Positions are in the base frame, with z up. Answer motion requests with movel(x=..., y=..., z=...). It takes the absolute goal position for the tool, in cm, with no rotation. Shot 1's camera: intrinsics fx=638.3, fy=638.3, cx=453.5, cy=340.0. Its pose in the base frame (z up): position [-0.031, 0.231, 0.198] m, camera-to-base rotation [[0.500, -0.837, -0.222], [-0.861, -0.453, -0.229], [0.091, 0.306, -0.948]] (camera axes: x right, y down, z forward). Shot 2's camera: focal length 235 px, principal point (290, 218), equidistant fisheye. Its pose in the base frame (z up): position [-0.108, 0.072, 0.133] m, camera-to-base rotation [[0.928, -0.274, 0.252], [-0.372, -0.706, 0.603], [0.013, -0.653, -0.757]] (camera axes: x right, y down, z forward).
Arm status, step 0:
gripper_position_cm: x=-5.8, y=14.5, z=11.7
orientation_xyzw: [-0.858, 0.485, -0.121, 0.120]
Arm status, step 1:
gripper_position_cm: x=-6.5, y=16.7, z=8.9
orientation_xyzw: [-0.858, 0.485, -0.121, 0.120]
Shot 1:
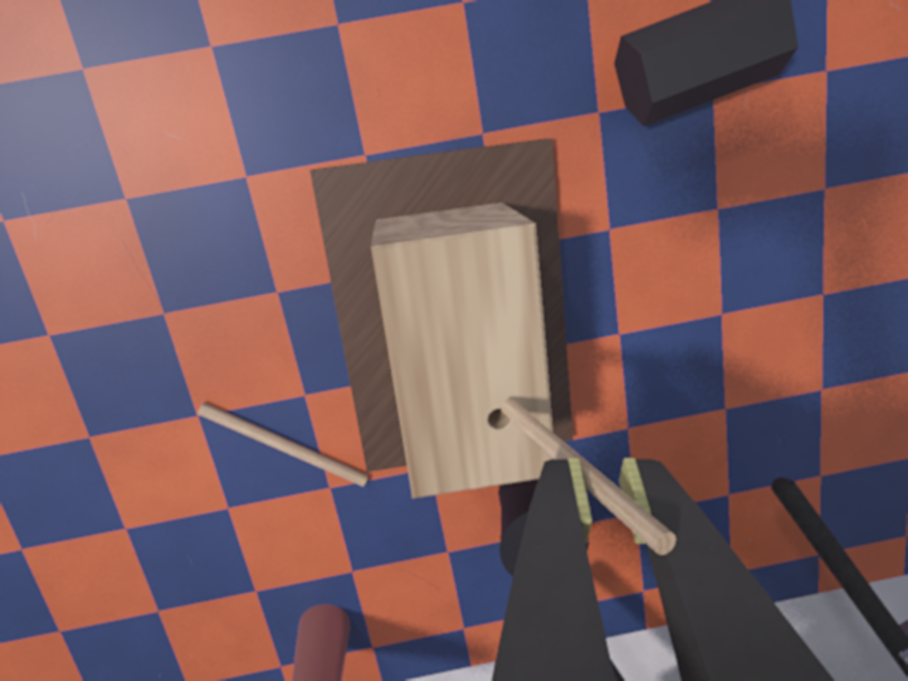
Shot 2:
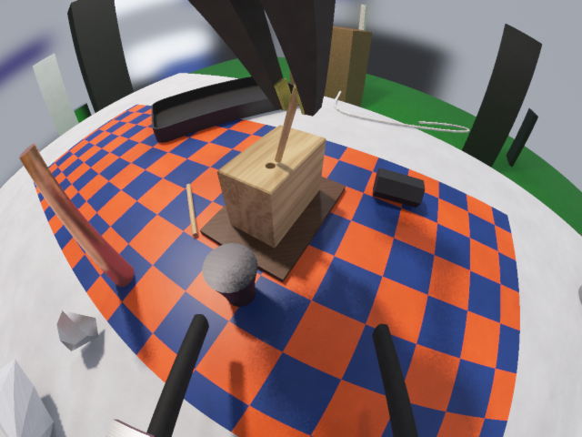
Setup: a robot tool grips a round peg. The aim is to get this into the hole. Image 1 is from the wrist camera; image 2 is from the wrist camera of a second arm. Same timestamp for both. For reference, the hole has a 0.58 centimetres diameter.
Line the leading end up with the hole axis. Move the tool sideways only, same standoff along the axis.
movel(x=-7.0, y=16.6, z=8.9)

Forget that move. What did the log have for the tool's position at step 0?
x=-5.8, y=14.5, z=11.7

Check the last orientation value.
[-0.858, 0.485, -0.121, 0.120]
